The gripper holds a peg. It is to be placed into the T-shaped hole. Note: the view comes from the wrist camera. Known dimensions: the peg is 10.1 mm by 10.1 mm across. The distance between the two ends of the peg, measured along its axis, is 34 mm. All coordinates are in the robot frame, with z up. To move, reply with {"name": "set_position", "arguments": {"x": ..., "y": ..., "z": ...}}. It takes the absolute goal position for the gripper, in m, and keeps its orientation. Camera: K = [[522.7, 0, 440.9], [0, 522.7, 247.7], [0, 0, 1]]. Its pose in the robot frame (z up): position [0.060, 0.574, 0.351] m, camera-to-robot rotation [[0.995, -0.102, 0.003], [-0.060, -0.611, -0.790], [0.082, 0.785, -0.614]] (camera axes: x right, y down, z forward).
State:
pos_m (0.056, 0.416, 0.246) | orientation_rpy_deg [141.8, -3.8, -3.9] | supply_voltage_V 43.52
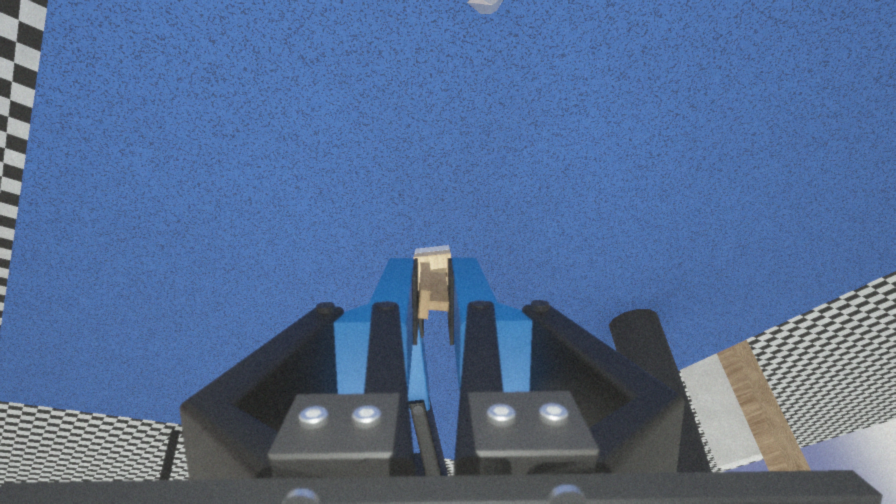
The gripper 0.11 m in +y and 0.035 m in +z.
{"name": "set_position", "arguments": {"x": 0.056, "y": 0.526, "z": 0.281}}

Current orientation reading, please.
[141.8, -3.8, -3.9]
